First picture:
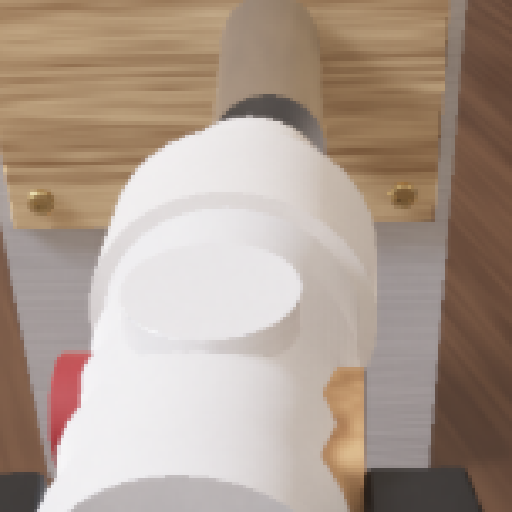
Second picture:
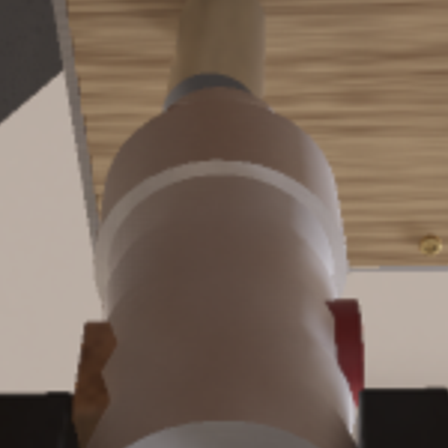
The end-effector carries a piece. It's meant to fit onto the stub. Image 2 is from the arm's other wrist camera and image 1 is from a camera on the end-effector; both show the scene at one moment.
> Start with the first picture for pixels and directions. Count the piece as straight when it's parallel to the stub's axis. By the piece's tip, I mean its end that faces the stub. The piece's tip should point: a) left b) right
a
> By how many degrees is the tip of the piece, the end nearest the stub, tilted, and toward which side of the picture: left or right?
3° to the right
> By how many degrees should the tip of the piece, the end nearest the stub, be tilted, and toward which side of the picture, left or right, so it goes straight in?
3° to the left
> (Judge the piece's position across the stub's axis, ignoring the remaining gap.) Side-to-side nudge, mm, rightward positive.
1.7 mm
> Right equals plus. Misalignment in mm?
-1.7 mm
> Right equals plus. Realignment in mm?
1.7 mm
